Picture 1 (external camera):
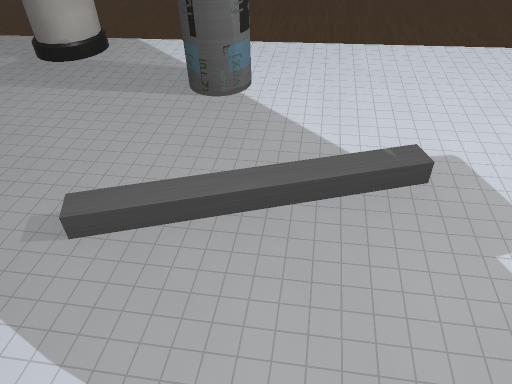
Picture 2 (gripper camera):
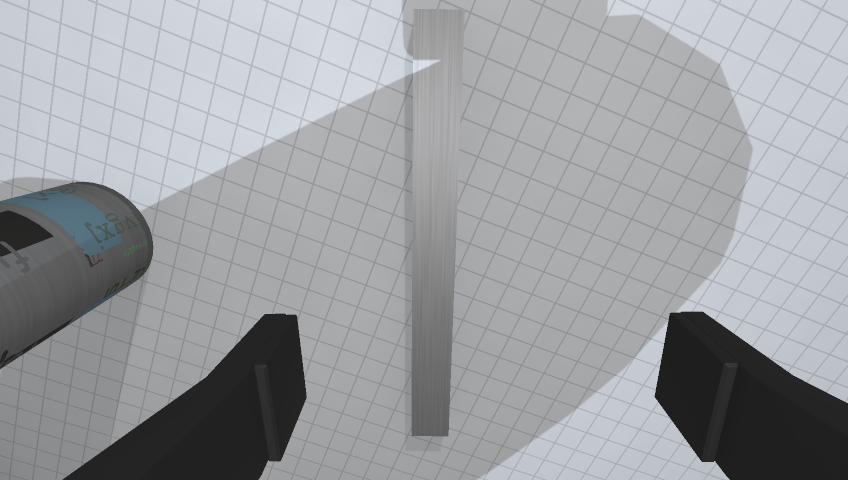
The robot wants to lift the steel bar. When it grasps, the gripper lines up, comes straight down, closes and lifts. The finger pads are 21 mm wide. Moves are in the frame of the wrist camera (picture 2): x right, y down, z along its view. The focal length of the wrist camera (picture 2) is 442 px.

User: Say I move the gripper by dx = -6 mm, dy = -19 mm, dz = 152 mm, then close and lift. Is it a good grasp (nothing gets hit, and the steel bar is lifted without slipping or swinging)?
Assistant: Yes.
